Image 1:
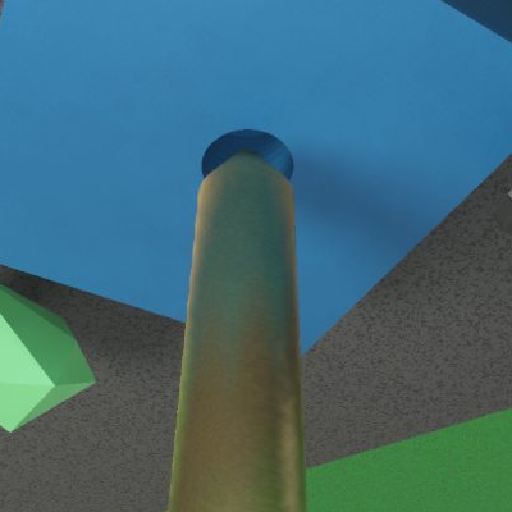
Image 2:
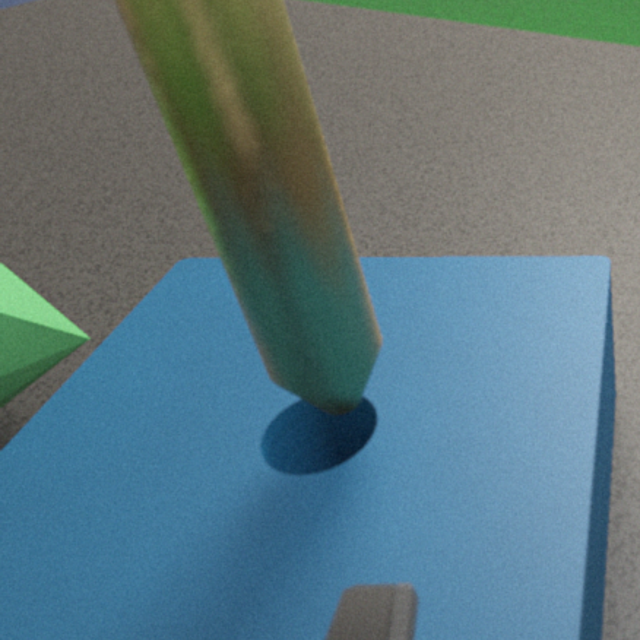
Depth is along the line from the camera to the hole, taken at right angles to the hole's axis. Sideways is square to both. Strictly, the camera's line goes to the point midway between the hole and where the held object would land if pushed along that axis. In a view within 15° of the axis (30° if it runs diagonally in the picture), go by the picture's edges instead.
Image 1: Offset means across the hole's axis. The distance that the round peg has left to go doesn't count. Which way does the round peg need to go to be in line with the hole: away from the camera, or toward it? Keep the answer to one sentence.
It needs to go away from the camera.
